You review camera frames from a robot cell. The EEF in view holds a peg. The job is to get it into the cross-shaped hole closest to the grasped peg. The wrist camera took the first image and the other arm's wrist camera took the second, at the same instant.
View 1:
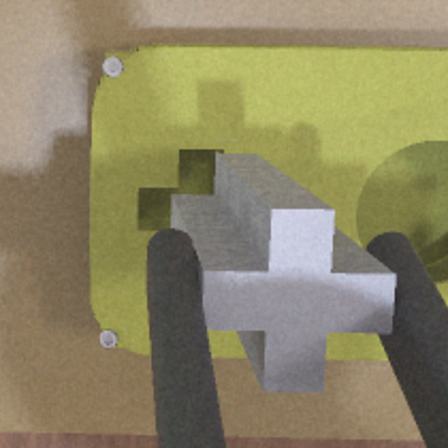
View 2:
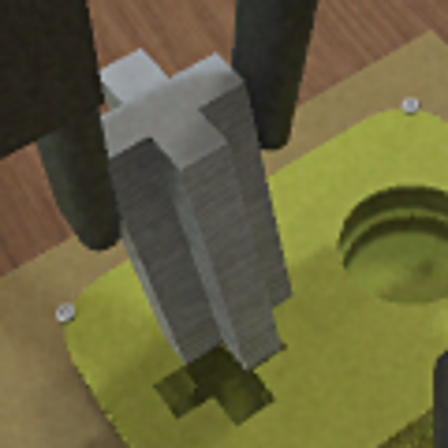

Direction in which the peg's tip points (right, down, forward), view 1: [0.03, -0.16, 0.99]
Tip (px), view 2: (229, 316)
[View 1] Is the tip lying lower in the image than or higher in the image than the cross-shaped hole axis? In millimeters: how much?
2.3 mm higher
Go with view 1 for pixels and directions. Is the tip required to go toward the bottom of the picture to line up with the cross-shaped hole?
Yes
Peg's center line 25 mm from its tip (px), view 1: (249, 236)
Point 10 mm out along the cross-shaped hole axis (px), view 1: (203, 219)
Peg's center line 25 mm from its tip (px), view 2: (210, 258)
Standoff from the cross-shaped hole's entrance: 15.1 mm
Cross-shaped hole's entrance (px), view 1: (199, 210)
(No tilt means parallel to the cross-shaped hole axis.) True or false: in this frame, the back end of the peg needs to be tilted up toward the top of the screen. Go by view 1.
False
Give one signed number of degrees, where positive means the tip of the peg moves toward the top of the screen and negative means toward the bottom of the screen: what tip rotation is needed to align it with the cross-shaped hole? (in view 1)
2
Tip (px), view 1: (233, 215)
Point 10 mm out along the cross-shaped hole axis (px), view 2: (214, 347)
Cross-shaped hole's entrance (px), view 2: (220, 366)
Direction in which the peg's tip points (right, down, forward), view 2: [0.06, 0.54, 0.84]
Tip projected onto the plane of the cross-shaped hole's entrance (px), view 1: (225, 202)
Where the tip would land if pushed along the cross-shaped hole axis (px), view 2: (237, 345)
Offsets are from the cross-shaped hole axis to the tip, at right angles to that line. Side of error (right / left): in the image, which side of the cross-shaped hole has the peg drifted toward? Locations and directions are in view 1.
Right
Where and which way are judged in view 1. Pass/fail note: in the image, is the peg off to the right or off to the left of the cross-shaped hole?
Off to the right
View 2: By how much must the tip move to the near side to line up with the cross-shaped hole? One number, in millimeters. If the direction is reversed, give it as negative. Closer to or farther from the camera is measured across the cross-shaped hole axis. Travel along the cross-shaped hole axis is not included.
4.4
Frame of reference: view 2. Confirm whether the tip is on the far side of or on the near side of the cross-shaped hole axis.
Far side
